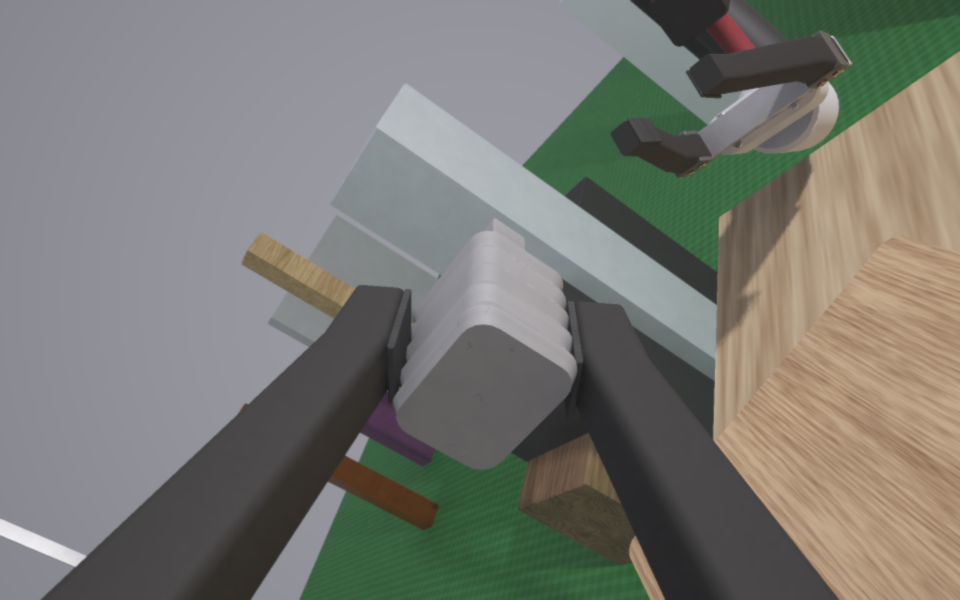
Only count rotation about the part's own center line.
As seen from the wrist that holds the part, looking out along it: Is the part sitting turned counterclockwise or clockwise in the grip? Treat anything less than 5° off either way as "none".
Clockwise
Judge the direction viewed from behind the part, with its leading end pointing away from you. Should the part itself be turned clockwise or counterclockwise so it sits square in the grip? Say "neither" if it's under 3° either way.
Counterclockwise
